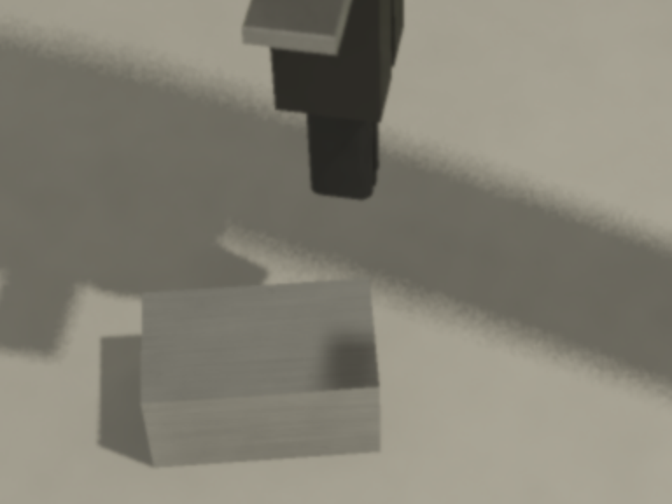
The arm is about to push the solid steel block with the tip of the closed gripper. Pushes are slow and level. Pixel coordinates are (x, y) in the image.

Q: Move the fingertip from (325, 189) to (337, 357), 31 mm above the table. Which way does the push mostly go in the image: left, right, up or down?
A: down

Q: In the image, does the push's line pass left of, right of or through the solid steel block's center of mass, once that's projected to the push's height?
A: Right of it

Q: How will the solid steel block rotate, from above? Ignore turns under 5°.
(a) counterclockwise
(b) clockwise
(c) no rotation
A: b
